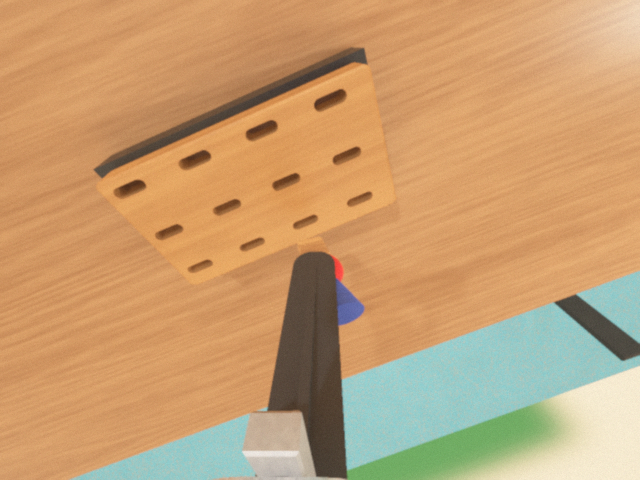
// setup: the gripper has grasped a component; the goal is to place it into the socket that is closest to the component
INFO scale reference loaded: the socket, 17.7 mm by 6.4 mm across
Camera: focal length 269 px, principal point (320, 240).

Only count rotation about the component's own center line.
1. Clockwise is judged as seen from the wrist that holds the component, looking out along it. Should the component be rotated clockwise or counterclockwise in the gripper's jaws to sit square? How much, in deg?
0 deg
